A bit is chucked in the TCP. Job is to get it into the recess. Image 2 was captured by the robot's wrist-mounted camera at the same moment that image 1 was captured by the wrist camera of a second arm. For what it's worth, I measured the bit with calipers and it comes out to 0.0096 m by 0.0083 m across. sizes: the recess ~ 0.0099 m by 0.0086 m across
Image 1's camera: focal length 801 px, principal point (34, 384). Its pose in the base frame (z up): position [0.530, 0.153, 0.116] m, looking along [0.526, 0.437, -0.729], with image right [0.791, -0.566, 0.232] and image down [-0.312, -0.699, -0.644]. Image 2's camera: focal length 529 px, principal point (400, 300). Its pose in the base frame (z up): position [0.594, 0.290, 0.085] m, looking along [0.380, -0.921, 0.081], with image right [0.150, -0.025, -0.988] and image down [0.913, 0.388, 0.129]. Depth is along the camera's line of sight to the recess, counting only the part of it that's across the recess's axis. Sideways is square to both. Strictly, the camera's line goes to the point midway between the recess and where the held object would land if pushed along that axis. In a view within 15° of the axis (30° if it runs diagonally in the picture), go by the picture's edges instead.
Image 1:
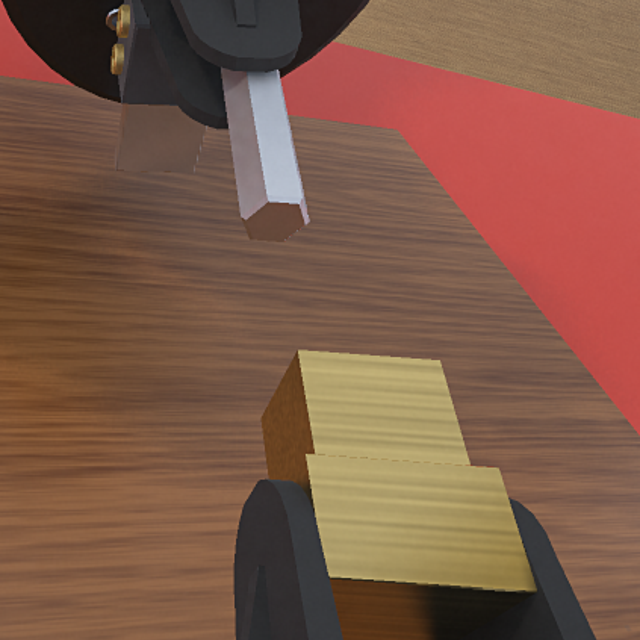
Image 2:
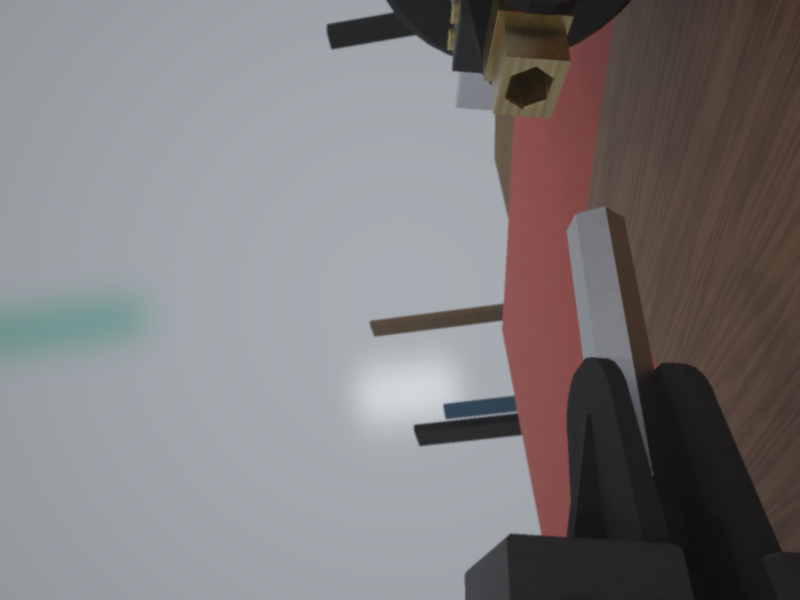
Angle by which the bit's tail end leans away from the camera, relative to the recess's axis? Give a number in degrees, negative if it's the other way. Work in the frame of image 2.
0
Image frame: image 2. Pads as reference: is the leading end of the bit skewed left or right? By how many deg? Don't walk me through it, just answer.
0 deg
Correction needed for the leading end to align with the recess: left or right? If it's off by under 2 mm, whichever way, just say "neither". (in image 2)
Left
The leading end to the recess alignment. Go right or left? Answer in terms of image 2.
Left
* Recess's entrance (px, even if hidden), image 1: (345, 390)
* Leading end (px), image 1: (275, 222)
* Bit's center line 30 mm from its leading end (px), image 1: (253, 90)
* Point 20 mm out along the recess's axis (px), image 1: (316, 251)
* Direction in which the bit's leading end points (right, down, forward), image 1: [-0.05, 0.82, -0.57]
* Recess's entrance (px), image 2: (529, 89)
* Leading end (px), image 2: (594, 221)
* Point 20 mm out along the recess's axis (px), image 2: (536, 159)
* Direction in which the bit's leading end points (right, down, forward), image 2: [0.05, -0.87, 0.49]
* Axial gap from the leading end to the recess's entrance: 34.3 mm
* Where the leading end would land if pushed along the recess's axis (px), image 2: (574, 90)
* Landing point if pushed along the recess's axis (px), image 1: (311, 435)
